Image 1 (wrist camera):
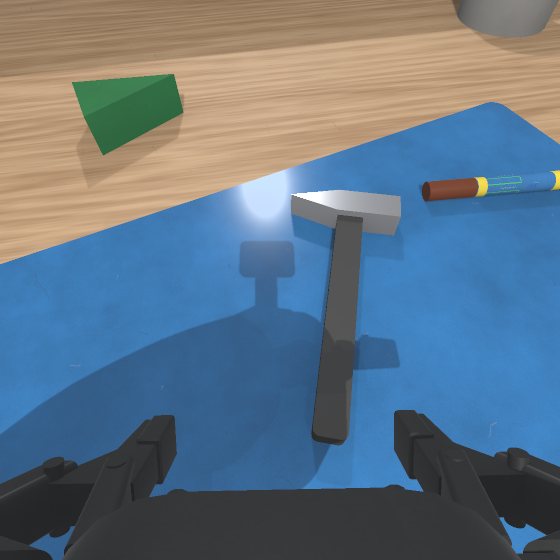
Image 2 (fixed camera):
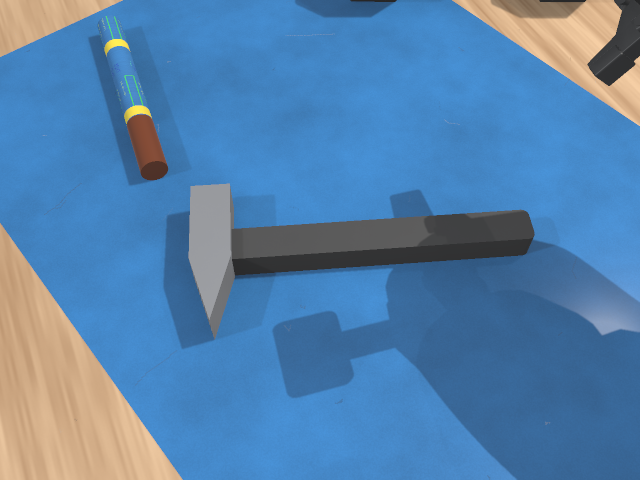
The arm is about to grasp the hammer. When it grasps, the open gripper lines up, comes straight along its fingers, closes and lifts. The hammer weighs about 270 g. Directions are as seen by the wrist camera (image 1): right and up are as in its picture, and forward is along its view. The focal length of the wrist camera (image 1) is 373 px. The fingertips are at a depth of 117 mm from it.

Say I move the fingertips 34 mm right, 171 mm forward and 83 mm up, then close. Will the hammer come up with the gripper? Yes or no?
Yes

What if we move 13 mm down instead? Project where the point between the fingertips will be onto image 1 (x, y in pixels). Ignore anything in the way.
(283, 473)

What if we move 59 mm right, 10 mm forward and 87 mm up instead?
(456, 165)
